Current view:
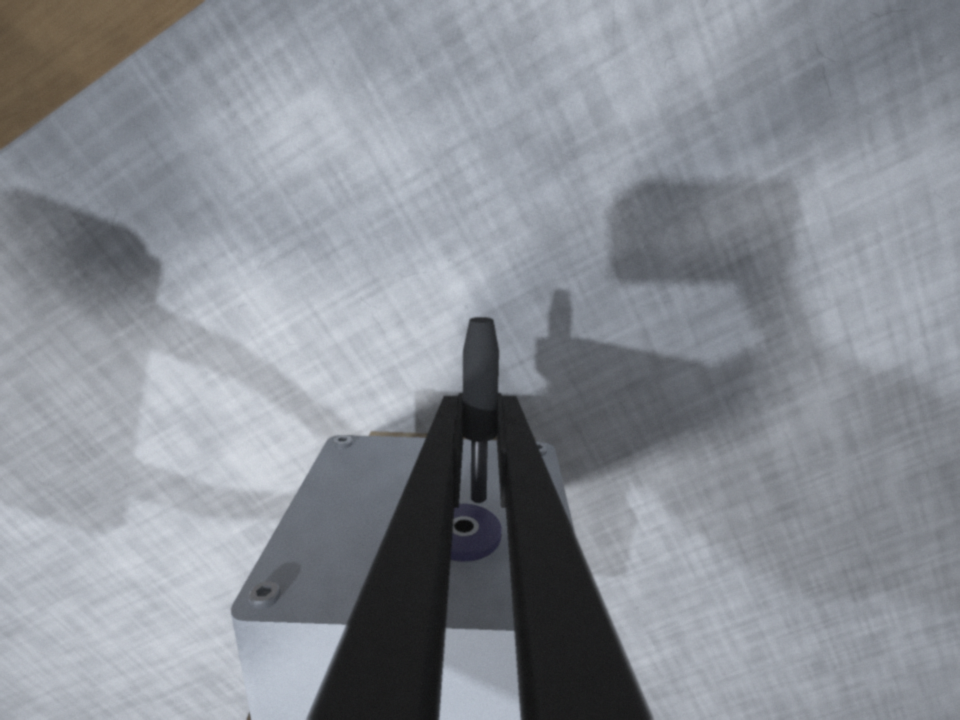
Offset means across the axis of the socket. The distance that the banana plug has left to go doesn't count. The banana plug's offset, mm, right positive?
3.2 mm
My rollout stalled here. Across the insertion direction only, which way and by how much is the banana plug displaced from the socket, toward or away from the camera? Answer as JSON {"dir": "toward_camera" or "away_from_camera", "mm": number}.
{"dir": "away_from_camera", "mm": 7.5}
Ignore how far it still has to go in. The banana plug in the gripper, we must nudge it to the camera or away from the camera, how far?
To the camera, 7.5 mm.
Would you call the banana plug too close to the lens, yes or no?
No
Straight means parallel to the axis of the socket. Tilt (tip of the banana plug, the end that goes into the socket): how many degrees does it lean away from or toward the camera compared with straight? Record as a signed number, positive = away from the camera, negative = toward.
-2.2°
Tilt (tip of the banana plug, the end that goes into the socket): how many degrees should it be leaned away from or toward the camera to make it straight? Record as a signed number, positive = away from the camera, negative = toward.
2.2°
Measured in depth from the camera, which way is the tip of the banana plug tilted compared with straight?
Toward the camera
